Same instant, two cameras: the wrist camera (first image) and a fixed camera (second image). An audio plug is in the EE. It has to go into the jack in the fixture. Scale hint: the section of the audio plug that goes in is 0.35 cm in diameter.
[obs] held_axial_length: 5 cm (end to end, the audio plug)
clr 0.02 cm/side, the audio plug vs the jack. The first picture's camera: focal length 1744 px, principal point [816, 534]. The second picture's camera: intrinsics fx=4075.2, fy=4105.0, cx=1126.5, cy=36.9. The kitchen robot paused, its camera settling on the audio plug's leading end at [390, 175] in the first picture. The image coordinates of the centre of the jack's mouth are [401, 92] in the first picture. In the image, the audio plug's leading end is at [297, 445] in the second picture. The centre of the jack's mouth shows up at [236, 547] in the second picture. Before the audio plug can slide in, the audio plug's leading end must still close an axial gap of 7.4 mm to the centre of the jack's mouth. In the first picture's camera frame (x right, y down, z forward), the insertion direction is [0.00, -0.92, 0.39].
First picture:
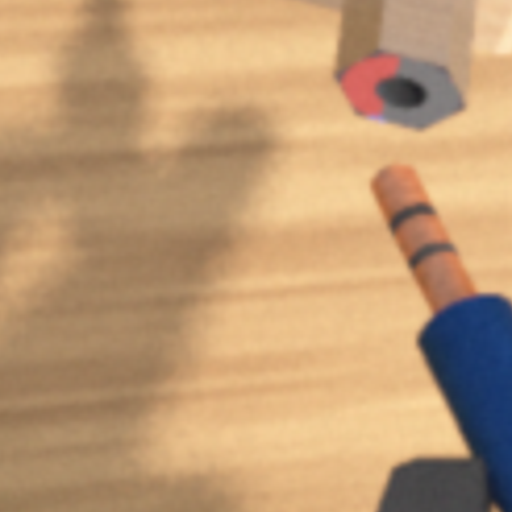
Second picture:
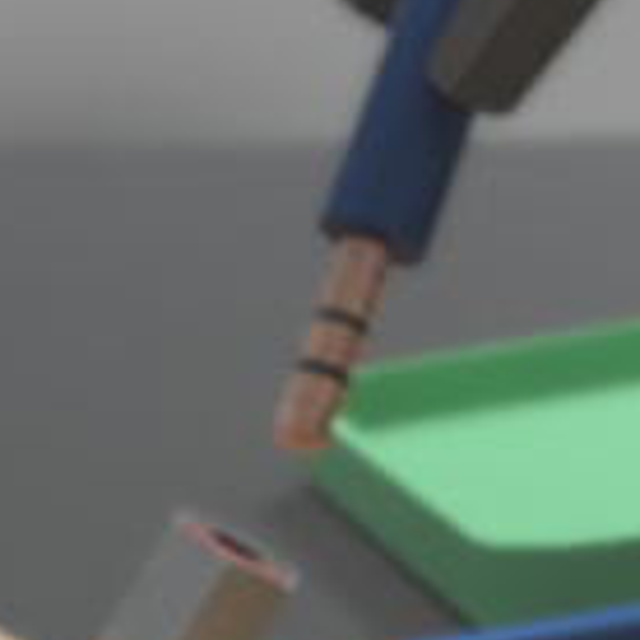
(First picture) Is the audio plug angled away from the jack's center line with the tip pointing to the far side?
yes

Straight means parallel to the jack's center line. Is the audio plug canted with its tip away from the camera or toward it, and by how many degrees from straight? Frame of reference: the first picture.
Tip away from the camera, 8°

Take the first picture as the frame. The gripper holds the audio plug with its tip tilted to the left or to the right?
The tip is tilted to the left.

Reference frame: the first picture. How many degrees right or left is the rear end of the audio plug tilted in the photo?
26° right.

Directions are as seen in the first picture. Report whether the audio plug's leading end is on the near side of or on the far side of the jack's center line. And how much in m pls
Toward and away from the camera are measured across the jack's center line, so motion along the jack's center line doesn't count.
near side, 0.0001 m
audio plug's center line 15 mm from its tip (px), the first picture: [472, 338]
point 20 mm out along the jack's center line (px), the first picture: [374, 330]
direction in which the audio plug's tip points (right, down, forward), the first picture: [-0.46, -0.82, 0.34]
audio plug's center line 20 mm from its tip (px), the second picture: [402, 158]
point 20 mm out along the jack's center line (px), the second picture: [404, 271]
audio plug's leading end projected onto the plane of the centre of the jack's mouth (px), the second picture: [235, 547]
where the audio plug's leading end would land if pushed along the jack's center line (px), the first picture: [400, 91]
